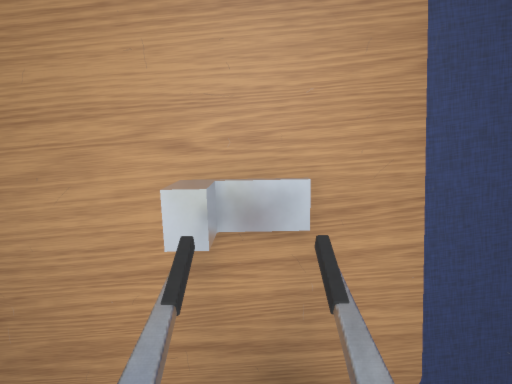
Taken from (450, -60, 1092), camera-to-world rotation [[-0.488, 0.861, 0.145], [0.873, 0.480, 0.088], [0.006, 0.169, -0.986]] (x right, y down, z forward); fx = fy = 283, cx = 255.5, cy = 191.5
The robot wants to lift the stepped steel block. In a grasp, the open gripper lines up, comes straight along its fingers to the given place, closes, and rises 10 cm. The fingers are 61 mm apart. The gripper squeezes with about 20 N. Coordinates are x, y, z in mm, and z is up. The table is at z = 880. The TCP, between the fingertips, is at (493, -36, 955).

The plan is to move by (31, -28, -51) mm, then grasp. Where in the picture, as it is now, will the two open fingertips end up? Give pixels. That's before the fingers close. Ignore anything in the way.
(153, 234) and (241, 234)

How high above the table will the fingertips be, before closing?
24 mm

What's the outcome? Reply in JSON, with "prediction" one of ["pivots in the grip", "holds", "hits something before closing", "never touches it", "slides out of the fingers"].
{"prediction": "holds"}
